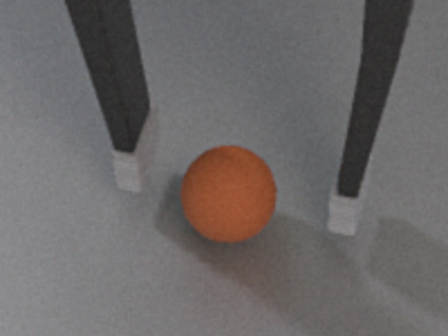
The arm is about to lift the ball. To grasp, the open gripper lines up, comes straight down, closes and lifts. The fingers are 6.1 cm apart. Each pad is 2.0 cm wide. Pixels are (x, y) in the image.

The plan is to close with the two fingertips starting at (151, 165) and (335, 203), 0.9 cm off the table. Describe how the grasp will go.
It's held firmly, and lifts cleanly.
